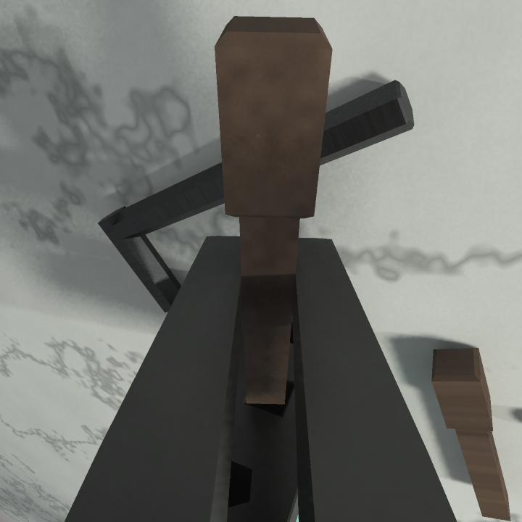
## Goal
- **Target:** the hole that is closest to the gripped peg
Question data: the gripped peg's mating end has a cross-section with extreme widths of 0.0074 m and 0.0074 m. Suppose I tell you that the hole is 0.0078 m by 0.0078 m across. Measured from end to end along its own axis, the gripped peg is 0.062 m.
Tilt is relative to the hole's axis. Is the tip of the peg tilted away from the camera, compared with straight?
Yes
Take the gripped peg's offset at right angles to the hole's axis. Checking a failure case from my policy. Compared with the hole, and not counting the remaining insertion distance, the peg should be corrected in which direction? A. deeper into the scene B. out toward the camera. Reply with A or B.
A
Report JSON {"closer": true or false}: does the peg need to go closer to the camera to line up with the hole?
{"closer": false}
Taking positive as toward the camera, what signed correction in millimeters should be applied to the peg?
-1 mm
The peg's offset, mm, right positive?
-1 mm
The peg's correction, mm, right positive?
1 mm
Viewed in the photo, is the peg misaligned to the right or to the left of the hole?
Left
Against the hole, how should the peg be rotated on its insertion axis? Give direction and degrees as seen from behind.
Clockwise 20°
